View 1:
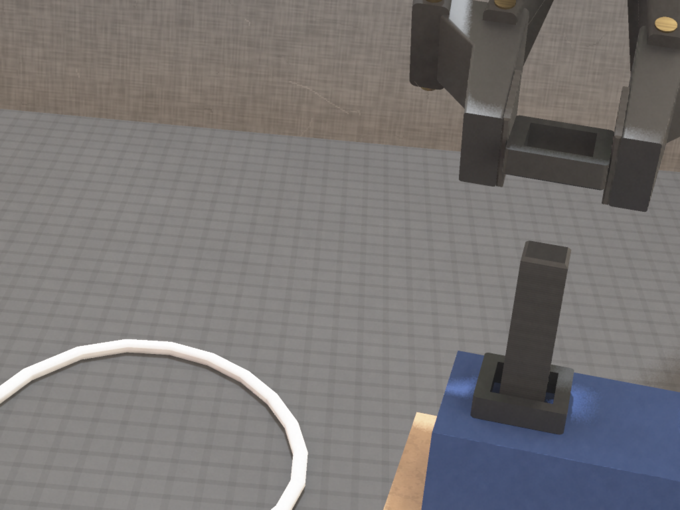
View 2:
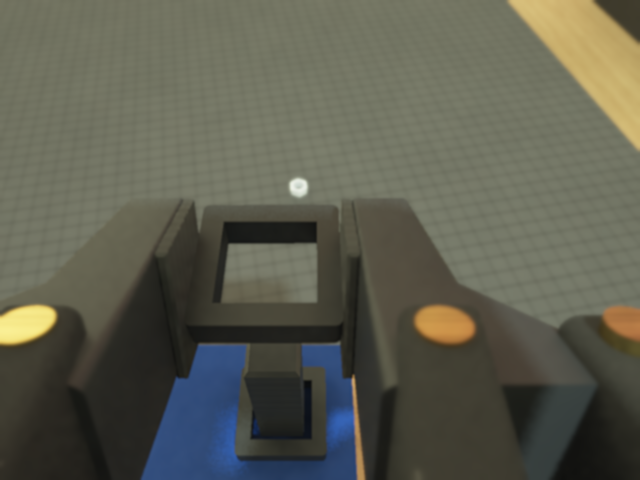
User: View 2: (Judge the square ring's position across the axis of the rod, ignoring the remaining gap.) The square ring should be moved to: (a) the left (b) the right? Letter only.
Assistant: a
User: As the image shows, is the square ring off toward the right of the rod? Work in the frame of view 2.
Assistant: Yes
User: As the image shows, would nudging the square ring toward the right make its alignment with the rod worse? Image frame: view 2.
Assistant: Yes
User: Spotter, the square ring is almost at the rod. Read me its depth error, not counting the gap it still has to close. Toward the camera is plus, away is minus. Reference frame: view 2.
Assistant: -1.3 mm
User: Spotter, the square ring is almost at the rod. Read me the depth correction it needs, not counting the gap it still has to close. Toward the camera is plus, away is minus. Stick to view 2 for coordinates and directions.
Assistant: +1.3 mm
